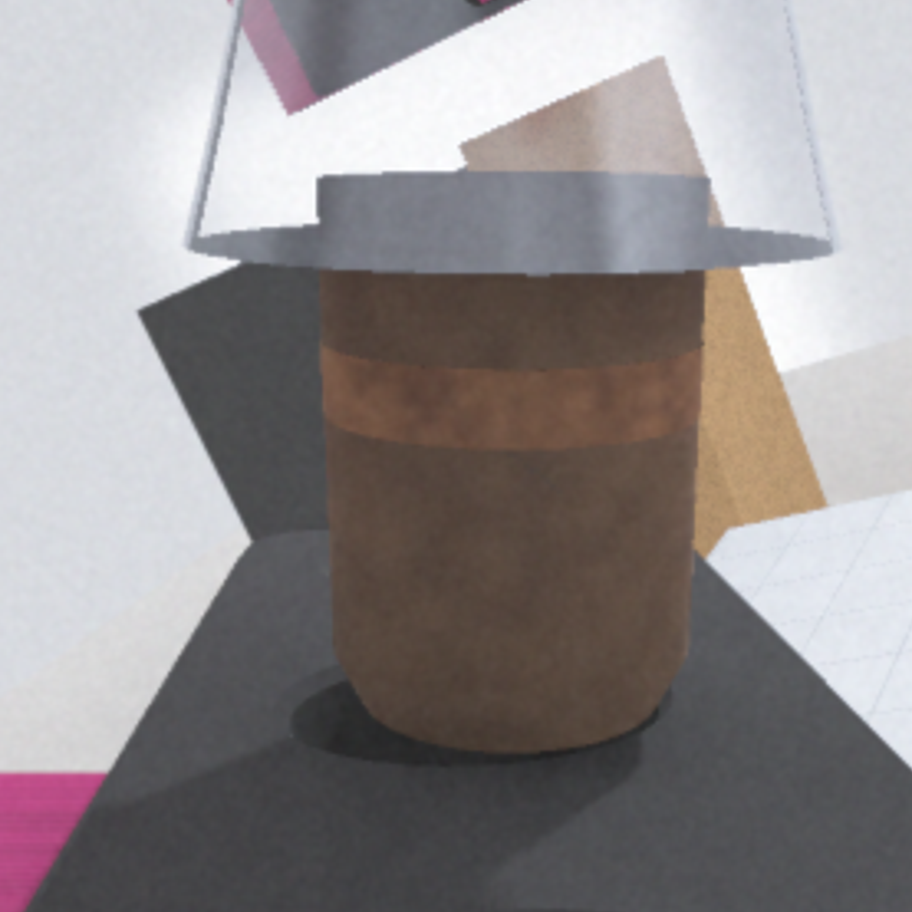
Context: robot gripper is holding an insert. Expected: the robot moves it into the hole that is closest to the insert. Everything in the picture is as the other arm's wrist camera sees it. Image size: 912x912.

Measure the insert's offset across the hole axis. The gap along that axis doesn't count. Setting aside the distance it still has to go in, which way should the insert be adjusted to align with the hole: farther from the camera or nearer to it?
Farther

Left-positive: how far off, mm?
-2.1 mm

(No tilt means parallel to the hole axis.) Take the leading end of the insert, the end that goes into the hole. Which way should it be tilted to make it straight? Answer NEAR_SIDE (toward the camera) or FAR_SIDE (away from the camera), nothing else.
NEAR_SIDE

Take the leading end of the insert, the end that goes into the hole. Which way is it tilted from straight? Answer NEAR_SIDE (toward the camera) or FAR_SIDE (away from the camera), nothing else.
FAR_SIDE

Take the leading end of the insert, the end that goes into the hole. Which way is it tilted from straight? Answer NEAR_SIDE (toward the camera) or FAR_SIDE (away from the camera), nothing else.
FAR_SIDE

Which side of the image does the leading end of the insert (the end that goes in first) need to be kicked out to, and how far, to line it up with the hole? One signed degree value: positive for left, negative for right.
-2°
